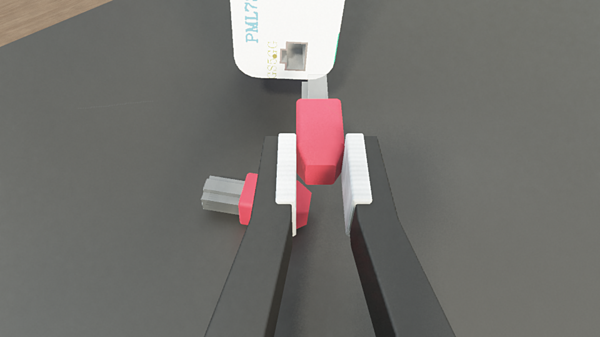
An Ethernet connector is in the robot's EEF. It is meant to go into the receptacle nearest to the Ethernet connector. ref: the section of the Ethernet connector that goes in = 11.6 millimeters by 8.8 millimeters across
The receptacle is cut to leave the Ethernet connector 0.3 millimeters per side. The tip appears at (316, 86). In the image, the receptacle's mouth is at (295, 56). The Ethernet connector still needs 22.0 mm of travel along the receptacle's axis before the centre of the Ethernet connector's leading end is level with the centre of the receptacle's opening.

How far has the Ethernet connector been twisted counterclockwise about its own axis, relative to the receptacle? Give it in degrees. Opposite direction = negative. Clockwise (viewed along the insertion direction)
4
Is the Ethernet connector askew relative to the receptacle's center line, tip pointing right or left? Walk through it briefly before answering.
Tip at (316, 86)
30 mm back along its center line: (319, 148)
If it were straight, that would be at (322, 146)
The difference has a component of 3.0 px left
At about 3.14 px/mm, that's 3.0 / 3.14 = 1.0 mm
Its rear end leans asin(1.0 / 30) = 2° that way, so its tip points right
=> Right
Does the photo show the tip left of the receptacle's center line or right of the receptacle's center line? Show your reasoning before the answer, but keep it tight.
Tip at (316, 86), receptacle at (295, 56)
Gap along the axis ≈ 22.0 mm
Pushed straight in, it lands at (313, 52)
Its miss has a component of 17.8 px right
Scale that way ≈ 2.46 px/mm
Offset = 17.8 / 2.46 = 7.2 mm
=> Right
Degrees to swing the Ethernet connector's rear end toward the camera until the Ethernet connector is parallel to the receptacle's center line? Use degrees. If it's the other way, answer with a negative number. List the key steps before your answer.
If it were straight, the Ethernet connector would be seen about 39° from end-on
It's seen about 40° from end-on
Its rear end leans 40 - 39 = 1° away from the camera, so its tip points toward the camera
=> 1
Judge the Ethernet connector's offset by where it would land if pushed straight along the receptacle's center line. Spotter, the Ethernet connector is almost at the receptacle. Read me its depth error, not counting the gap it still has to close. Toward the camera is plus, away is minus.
+1.5 mm
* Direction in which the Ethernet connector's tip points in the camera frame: [0.00, -0.79, 0.62]
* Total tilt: 3°
